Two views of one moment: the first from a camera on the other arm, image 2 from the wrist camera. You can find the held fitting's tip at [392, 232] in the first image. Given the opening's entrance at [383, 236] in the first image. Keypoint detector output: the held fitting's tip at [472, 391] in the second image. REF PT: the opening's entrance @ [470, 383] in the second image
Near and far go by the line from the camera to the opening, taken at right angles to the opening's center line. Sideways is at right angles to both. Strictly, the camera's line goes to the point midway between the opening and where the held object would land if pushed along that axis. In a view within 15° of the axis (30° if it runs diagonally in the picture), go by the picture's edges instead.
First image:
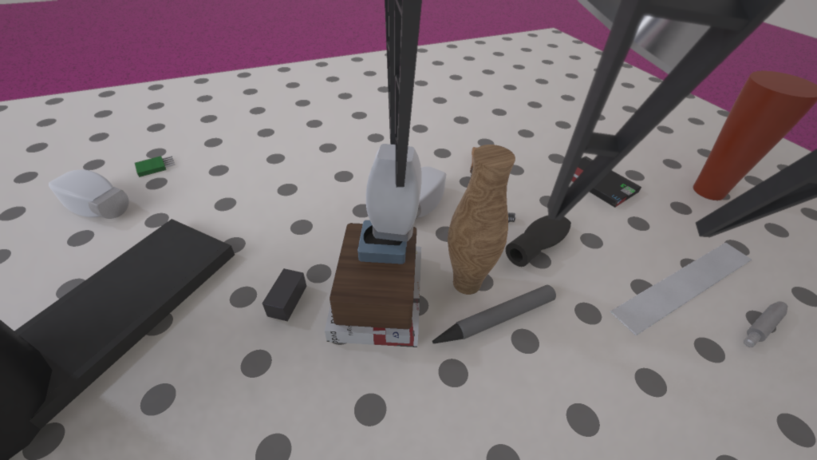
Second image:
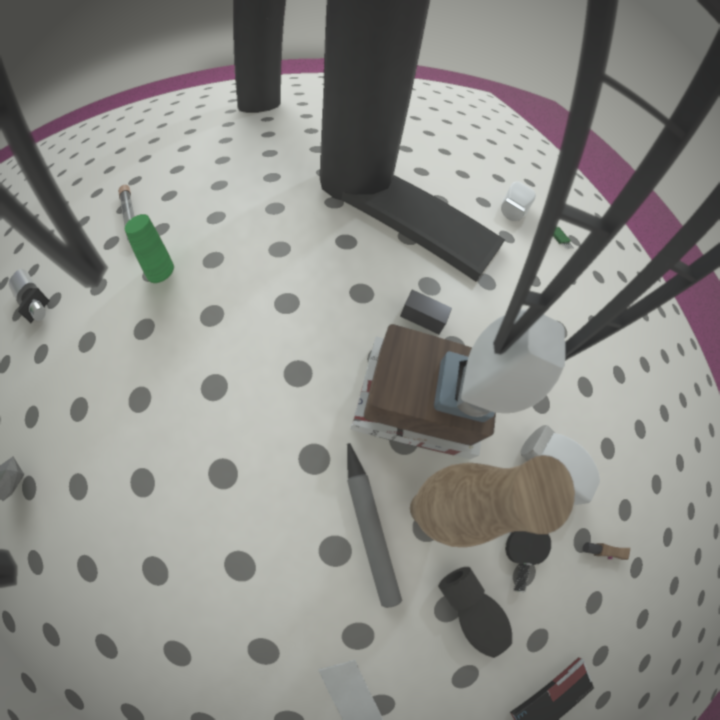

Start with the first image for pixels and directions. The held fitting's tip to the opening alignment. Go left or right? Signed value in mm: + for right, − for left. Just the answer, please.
-5.5
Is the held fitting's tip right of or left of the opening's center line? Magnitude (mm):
right, 5.5 mm
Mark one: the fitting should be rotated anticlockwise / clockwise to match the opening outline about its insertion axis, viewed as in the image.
anticlockwise
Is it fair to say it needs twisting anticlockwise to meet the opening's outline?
Yes
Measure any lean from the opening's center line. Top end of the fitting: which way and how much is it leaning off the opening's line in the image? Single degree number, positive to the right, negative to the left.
2°
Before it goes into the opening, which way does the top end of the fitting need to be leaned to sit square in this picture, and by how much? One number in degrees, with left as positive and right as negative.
2°
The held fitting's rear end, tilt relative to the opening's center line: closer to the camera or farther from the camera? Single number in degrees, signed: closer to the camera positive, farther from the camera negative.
-3
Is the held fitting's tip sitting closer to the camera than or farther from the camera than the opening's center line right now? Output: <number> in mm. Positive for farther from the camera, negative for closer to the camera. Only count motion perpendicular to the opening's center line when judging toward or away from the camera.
-0.3
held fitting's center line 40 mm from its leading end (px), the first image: [395, 177]
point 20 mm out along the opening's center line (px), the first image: [383, 211]
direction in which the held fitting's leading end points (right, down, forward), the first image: [-0.06, 0.76, 0.65]
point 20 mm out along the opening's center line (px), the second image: [489, 365]
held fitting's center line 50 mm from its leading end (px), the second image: [538, 344]
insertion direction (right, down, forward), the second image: [-0.12, 0.44, 0.89]
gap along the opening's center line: 3.2 mm
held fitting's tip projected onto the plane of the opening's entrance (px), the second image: [470, 394]
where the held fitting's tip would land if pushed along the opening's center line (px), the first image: [392, 236]
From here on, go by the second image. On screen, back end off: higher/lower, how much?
Lower, 4°
